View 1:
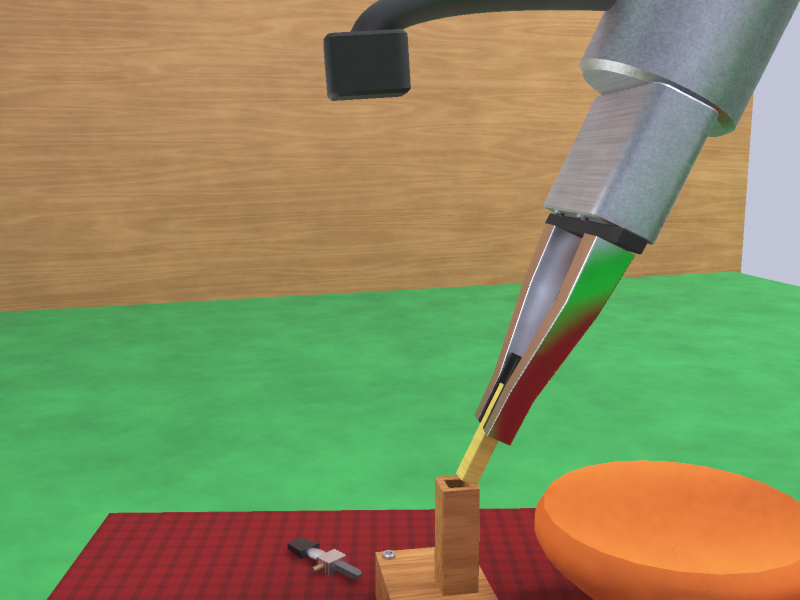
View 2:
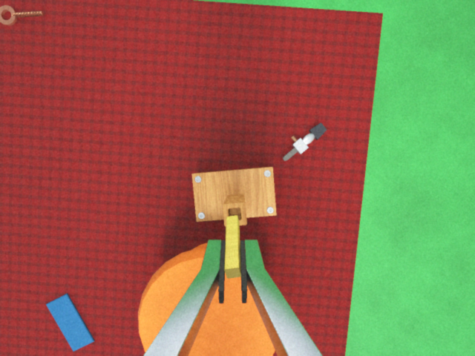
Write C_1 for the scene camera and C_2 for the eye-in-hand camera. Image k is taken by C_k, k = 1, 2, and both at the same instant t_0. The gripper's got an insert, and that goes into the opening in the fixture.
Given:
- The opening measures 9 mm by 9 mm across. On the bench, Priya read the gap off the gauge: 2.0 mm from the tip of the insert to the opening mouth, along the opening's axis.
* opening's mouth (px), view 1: (457, 482)
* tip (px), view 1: (466, 479)
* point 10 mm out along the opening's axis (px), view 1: (457, 460)
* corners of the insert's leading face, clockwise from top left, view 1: (455, 472), (470, 478), (477, 486), (461, 480)
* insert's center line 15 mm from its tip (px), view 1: (481, 447)
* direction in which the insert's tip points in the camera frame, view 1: [-0.42, 0.90, 0.10]
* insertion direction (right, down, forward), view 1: [0.00, 0.98, 0.19]
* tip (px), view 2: (232, 220)
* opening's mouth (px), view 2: (234, 214)
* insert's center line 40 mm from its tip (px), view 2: (232, 268)
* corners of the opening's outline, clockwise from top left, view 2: (227, 208), (240, 207), (241, 220), (229, 221)
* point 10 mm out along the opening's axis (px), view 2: (234, 217)
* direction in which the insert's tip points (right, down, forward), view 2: [-0.02, -0.49, 0.87]
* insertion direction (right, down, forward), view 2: [0.01, -0.06, 1.00]
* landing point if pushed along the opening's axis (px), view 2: (233, 219)
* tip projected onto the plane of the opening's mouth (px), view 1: (466, 483)

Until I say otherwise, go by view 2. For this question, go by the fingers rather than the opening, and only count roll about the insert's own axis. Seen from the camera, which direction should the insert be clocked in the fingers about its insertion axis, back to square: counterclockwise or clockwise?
clockwise

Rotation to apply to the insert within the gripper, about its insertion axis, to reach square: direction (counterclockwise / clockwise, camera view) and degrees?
clockwise, 11°

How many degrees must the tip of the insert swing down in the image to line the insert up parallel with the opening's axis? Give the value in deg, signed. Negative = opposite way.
26

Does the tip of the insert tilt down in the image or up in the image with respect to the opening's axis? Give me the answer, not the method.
up

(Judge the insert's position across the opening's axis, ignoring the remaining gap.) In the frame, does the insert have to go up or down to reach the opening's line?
It has to go up in the frame.

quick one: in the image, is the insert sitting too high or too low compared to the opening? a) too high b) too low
b

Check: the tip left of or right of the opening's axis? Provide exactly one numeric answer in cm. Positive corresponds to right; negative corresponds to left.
-0.13

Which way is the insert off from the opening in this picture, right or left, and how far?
Left, 1.3 mm

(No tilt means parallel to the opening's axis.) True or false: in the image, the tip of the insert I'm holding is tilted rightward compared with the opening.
False

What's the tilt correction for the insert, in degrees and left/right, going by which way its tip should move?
2° right

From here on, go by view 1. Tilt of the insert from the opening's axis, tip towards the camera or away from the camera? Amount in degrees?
towards, 6°

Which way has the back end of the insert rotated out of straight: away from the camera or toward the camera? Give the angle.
Away from the camera, 6°
